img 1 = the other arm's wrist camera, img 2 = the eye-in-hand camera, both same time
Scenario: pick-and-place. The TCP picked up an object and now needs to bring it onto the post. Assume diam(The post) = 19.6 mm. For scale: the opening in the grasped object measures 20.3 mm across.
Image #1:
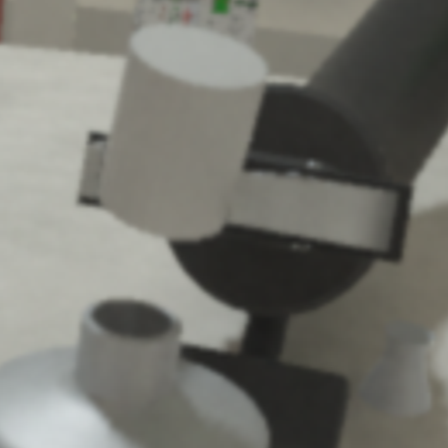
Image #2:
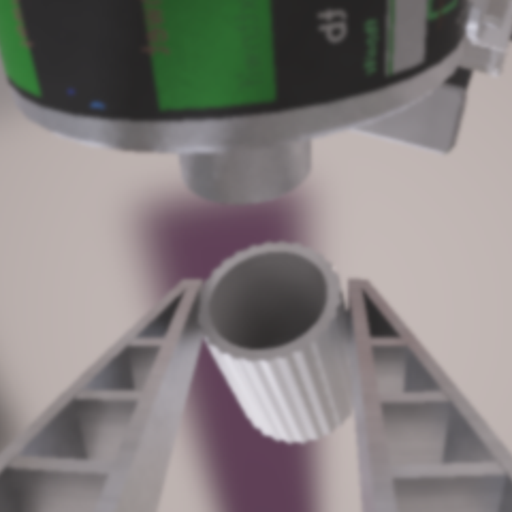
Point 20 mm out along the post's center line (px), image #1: (144, 220)
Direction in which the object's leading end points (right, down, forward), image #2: [-0.17, -0.57, -0.80]
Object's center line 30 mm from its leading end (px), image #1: (198, 58)
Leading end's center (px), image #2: (267, 298)
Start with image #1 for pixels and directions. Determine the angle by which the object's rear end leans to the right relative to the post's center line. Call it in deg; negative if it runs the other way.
6
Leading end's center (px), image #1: (162, 202)
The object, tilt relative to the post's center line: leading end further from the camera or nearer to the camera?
Further
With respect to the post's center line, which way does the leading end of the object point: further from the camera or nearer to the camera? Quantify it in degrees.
Further, 11°
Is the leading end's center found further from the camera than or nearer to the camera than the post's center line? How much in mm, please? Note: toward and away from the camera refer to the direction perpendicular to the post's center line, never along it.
Further, 4.1 mm
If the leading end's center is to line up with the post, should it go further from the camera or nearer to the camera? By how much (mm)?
Nearer, 4.1 mm
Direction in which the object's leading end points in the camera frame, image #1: [-0.16, 0.82, 0.55]
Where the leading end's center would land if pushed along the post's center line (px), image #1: (147, 311)
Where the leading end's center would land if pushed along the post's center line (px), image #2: (256, 184)
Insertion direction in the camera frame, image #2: [-0.03, -0.71, -0.71]
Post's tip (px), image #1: (132, 318)
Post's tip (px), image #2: (246, 168)
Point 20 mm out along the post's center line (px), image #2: (257, 268)
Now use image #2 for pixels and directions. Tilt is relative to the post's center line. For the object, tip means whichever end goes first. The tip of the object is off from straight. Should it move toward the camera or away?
away
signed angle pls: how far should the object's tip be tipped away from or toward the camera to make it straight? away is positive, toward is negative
+8°
